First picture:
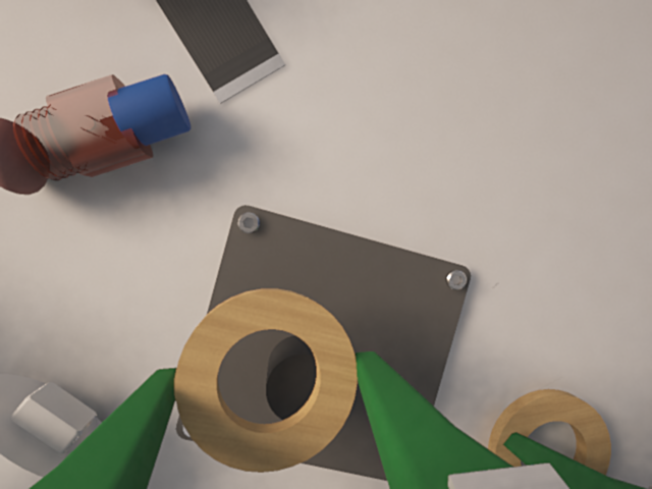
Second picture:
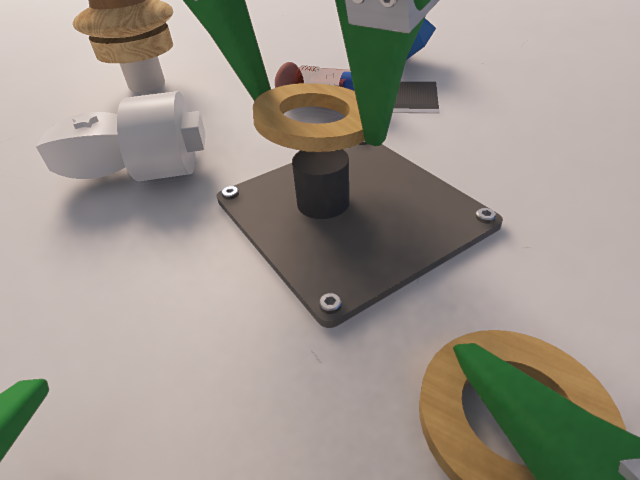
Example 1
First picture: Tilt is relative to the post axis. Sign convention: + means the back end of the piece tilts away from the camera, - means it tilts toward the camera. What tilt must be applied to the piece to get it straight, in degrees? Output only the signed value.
+4
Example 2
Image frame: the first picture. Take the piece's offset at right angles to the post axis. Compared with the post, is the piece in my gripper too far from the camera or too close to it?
It's too close to the camera.
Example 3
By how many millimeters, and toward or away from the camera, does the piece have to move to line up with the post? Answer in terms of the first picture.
8.5 mm away from the camera.
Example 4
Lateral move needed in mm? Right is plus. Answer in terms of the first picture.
9.1 mm
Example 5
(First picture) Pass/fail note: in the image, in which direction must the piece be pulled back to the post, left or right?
Right
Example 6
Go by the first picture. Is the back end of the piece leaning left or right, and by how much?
Right, 5°
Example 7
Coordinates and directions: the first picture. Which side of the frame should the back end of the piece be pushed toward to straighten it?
Left
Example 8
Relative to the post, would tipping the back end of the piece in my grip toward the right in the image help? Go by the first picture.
No
